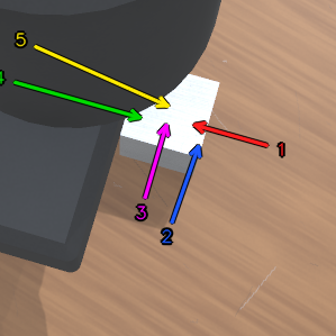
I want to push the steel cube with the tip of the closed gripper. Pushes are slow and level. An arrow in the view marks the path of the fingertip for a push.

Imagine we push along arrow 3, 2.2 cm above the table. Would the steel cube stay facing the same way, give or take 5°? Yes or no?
Yes

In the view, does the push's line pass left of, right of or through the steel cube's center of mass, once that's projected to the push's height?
Through it

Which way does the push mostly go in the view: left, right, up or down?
up
